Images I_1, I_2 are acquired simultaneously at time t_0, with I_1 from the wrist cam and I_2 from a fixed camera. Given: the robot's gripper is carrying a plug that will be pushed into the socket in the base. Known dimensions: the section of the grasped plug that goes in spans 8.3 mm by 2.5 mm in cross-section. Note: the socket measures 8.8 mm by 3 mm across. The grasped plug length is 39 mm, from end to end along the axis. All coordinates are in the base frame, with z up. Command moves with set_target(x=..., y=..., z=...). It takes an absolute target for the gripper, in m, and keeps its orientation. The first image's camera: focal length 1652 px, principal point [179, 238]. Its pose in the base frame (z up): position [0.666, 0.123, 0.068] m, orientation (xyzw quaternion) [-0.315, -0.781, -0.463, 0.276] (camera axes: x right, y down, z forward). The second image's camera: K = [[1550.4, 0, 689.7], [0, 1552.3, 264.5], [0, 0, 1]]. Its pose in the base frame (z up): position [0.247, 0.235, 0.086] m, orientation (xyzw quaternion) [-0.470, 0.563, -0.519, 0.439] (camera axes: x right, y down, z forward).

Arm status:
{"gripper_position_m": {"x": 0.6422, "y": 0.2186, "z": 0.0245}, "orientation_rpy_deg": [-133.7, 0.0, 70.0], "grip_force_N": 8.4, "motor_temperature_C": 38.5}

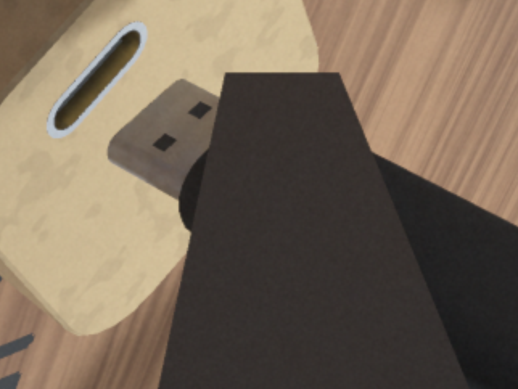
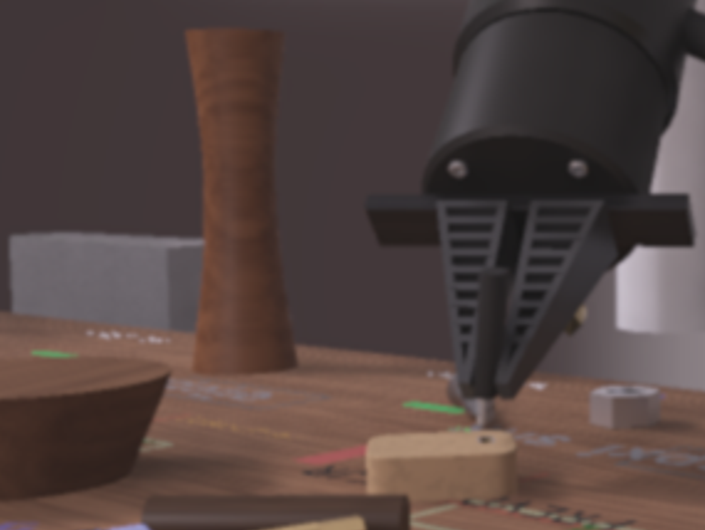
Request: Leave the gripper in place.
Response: set_target(x=0.6422, y=0.2186, z=0.0245)

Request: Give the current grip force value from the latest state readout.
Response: 8.4 N
